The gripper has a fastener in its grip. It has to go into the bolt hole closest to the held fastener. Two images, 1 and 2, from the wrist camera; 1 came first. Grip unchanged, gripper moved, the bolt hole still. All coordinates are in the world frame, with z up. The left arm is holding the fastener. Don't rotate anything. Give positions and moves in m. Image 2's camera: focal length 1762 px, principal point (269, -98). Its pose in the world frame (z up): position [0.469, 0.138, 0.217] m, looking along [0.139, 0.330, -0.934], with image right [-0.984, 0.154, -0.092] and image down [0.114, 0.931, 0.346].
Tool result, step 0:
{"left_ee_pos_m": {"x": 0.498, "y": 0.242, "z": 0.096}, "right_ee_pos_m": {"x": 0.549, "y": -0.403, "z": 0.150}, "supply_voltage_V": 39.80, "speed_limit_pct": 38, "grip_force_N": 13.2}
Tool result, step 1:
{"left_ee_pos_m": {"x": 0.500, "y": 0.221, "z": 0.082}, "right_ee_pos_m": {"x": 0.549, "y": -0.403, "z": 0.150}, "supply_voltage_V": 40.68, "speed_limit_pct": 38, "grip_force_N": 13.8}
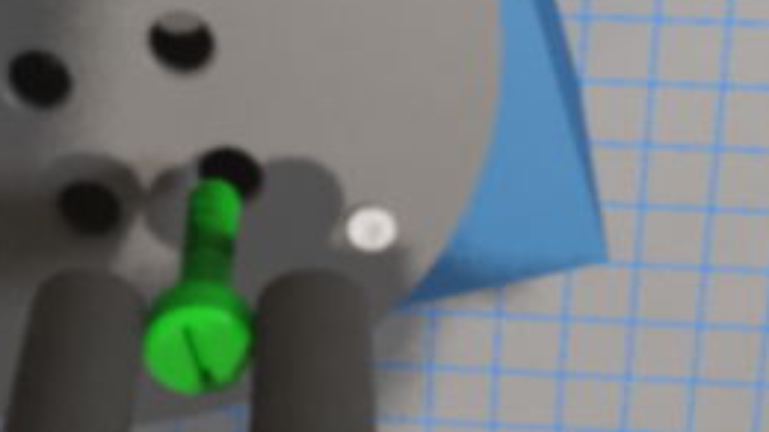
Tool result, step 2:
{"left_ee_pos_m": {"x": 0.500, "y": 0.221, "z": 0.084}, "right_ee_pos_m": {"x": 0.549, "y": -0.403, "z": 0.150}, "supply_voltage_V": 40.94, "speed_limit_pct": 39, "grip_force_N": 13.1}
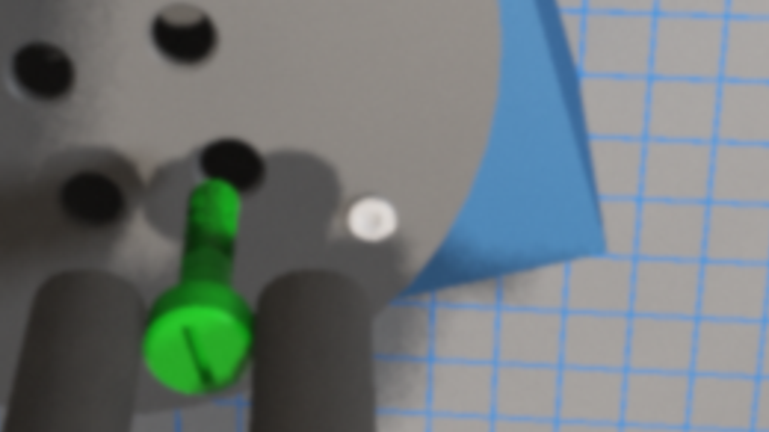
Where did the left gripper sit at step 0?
{"x": 0.498, "y": 0.242, "z": 0.096}
